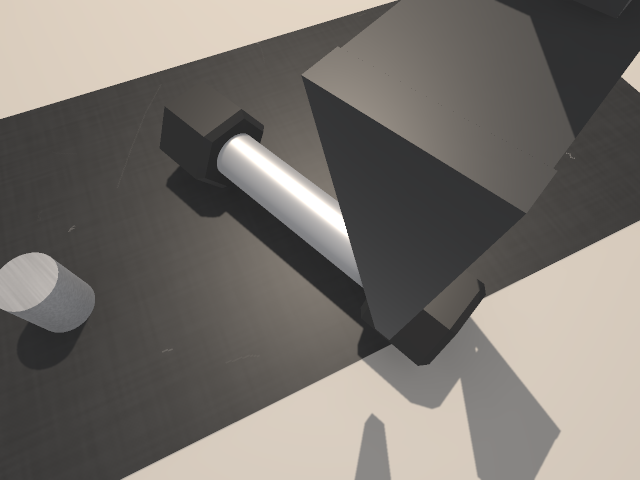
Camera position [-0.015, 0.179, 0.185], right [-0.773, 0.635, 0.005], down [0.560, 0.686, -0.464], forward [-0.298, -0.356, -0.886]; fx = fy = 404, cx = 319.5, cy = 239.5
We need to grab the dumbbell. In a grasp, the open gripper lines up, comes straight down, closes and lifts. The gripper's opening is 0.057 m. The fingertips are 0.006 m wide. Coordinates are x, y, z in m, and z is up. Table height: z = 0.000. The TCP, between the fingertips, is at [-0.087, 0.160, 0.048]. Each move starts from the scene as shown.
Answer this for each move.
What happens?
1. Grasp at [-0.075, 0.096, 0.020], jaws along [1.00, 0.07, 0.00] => It's held firmly, and lifts cleanly.
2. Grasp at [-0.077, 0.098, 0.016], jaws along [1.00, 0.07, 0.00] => It's held firmly, and lifts cleanly.
